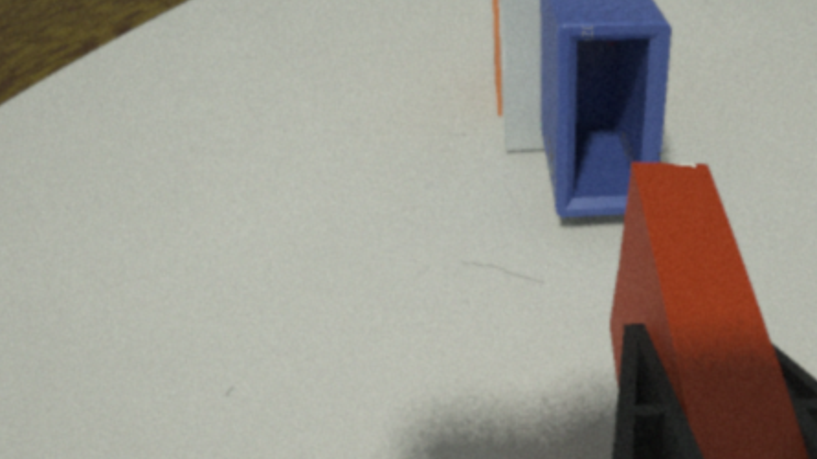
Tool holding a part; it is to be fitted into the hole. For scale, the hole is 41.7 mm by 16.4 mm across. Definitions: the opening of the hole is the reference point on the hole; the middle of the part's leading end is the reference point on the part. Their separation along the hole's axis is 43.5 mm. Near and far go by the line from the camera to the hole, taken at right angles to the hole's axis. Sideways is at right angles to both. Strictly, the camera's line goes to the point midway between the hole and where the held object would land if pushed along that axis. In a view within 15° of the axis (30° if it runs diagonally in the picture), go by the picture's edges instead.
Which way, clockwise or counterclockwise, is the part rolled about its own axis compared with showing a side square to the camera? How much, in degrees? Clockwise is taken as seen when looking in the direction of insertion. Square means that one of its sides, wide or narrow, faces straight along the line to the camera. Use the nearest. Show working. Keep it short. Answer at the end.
Across its tip, its midline runs from (621, 249) to (687, 249)
Square to the camera, that would run from (622, 257) to (687, 241)
So it's rolled about 18° clockwise
Final answer: 18° clockwise
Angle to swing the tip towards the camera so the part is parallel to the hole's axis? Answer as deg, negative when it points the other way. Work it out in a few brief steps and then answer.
Tip at (655, 249)
30 mm back along its center line: (681, 370)
If it were straight, that would be at (692, 367)
The difference has a component of 0.6 px farther from the camera
At about 4.1 px/mm, that's 0.6 / 4.1 = 0.1 mm
Its tail end leans asin(0.1 / 30) = 0° that way
Final answer: 0
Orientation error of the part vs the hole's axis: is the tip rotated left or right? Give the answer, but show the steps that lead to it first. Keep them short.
Tip at (655, 249)
30 mm back along its center line: (681, 370)
If it were straight, that would be at (692, 367)
The difference has a component of 11.2 px left
At about 6.38 px/mm, that's 11.2 / 6.38 = 1.8 mm
Its tail end leans asin(1.8 / 30) = 3° that way, so its tip points right
Final answer: Right
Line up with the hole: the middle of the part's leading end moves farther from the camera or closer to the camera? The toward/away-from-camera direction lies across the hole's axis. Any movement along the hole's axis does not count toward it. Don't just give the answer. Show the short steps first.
Tip at (655, 249), hole at (611, 126)
Gap along the axis ≈ 43.5 mm
Pushed straight in, it lands at (616, 133)
Its miss has a component of 8.0 px farther from the camera
Scale that way ≈ 3.72 px/mm
Offset = 8.0 / 3.72 = 2.2 mm
Final answer: Closer
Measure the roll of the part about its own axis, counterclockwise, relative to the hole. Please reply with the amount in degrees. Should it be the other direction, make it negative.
-2
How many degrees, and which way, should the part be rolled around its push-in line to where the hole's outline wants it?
2° counterclockwise.
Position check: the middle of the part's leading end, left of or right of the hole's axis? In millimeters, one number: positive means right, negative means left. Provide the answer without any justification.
0.5
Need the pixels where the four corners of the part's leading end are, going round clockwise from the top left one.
(633, 162), (704, 164), (672, 321), (611, 322)
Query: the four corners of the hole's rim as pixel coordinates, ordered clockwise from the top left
(578, 43), (651, 42), (639, 199), (574, 202)
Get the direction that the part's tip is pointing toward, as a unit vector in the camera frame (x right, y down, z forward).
[0.01, -0.58, 0.82]
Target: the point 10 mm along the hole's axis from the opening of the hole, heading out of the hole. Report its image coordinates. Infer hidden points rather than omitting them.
(618, 148)
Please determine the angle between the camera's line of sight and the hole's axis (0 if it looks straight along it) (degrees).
31
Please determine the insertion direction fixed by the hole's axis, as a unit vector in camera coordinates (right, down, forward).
[-0.05, -0.56, 0.83]
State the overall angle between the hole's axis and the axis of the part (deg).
3
